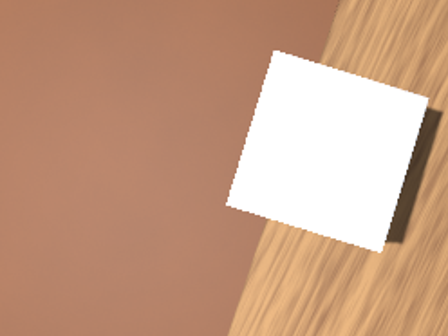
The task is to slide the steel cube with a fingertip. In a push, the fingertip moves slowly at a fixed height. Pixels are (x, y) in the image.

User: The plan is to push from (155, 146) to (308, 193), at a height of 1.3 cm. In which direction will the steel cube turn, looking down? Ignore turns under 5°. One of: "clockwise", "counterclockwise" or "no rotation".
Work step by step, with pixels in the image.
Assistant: In the image, it goes mostly right.
The center of mass is at (323, 156).
The push's line passes below the center of mass.
Pushing right, below the center of mass, turns it counterclockwise.
Answer: counterclockwise
